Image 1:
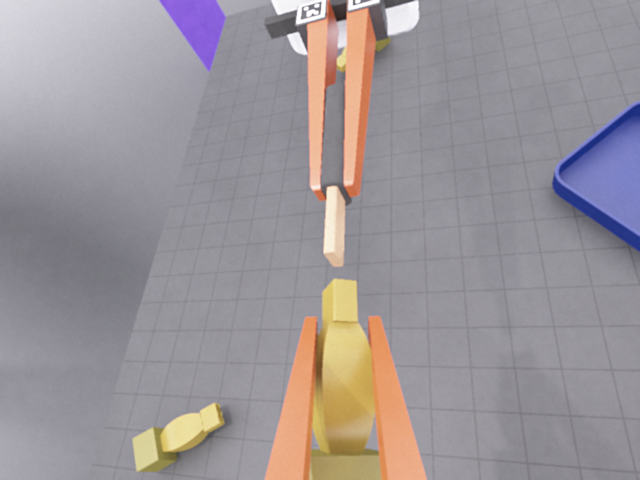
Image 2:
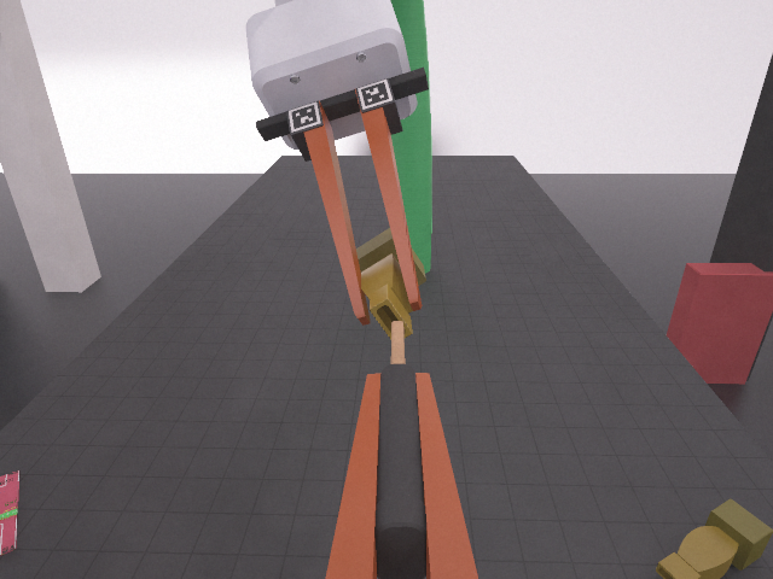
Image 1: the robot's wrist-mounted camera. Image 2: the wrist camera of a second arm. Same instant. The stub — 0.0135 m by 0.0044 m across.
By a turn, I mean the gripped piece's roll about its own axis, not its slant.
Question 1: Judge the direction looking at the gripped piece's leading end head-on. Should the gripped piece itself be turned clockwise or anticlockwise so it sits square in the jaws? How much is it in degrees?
16 degrees clockwise

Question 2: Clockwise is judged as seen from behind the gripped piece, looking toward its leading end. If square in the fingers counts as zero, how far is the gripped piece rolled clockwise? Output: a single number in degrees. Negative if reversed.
16

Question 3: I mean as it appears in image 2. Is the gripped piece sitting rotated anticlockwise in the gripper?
yes
